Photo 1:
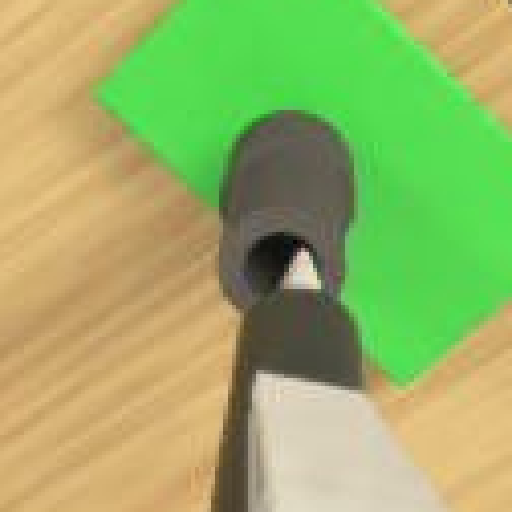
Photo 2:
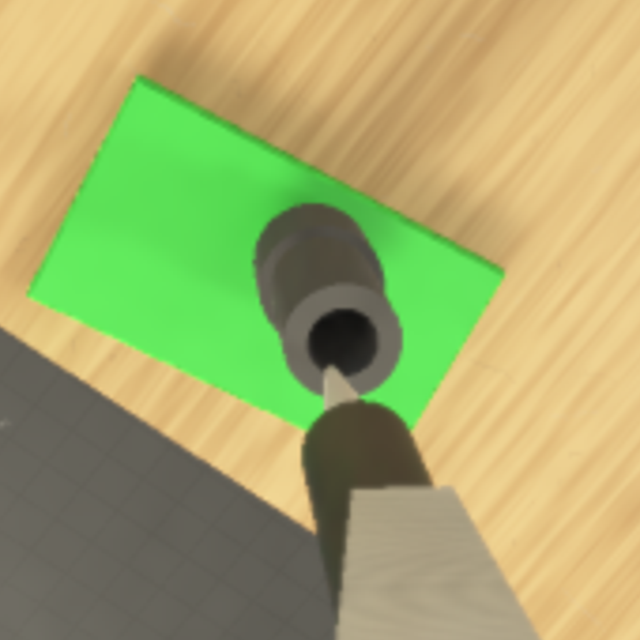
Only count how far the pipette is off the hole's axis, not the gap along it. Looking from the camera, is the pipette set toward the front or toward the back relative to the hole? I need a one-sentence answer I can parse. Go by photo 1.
It is set toward the front.
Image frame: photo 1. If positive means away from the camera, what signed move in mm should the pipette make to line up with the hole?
+3 mm
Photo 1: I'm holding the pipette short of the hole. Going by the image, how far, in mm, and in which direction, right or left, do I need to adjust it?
3 mm, left
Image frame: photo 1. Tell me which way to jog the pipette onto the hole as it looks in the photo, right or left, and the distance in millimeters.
Left, 3 millimeters
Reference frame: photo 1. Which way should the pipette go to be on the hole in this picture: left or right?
left
